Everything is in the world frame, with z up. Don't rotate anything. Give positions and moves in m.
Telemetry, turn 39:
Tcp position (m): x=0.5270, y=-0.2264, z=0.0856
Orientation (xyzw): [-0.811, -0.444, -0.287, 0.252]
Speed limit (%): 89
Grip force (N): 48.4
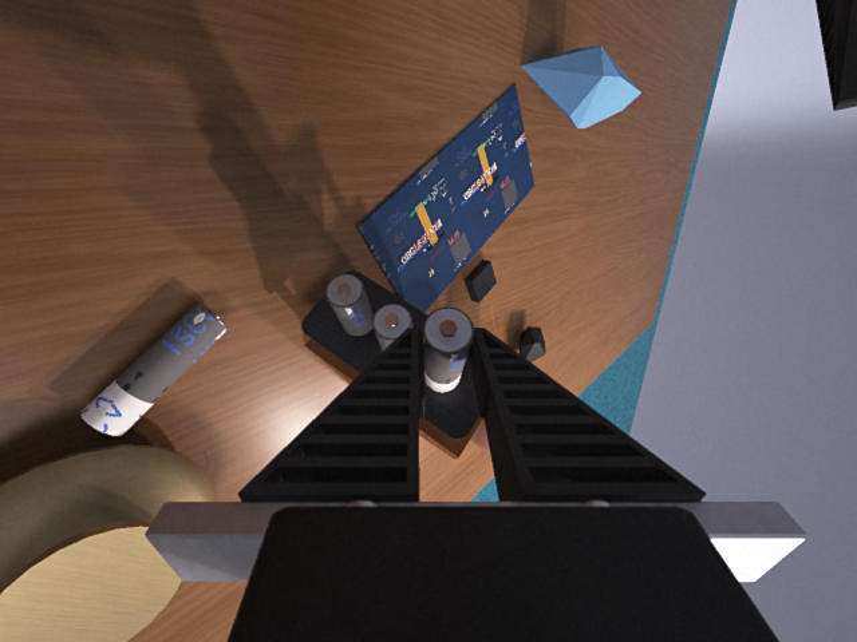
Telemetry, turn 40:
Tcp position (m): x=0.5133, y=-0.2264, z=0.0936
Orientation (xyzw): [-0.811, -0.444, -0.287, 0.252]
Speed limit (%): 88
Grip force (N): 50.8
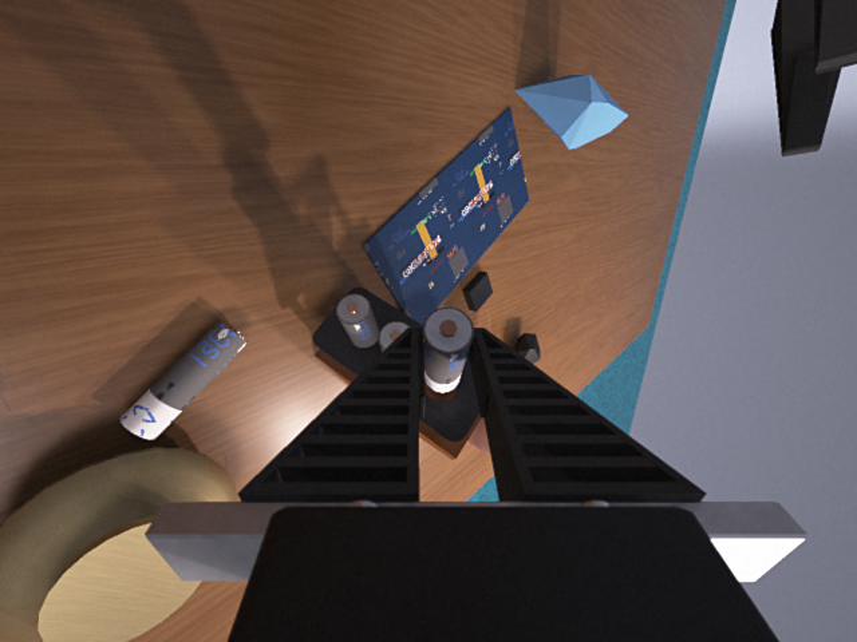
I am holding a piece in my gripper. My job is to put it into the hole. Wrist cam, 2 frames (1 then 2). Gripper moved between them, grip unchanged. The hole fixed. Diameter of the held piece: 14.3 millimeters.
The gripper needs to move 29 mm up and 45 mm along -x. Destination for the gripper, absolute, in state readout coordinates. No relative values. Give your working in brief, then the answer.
Now at x=0.5133, y=-0.2264, z=0.0936
Move by x=-0.0450, y=0.0000, z=0.0290
x: 0.5133 - 0.0450 = 0.4683
y: -0.2264 + 0.0000 = -0.2264
z: 0.0936 + 0.0290 = 0.1226
Final answer: x=0.4683, y=-0.2264, z=0.1226

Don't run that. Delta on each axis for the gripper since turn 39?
x=-0.0137, y=0.0000, z=0.0080
